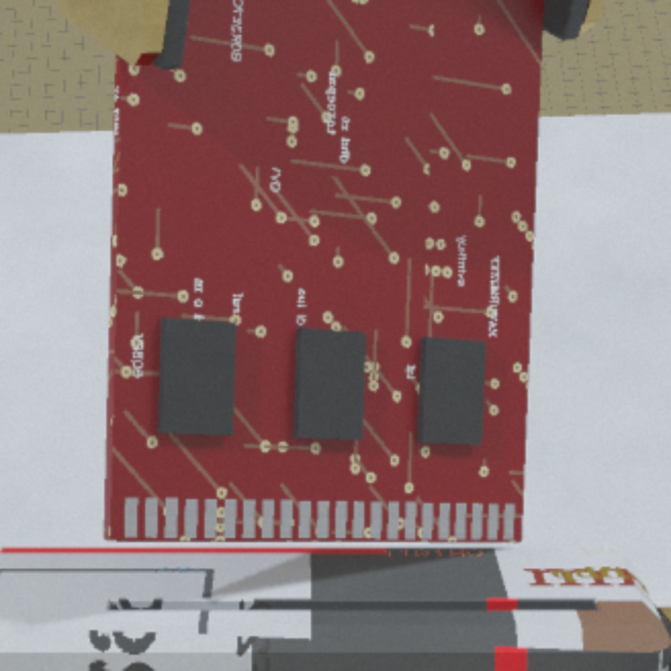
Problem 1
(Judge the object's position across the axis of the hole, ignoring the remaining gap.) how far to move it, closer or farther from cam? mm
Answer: closer, 5 mm
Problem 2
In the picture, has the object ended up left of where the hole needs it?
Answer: Yes
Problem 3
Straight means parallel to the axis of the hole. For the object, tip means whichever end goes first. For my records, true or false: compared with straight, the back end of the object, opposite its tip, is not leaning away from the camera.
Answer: False
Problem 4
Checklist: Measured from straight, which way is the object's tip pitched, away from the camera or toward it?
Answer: The tip is pitched 19° toward the camera.
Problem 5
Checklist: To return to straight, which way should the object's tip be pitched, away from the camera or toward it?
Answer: The tip should be pitched 19° away from the camera.
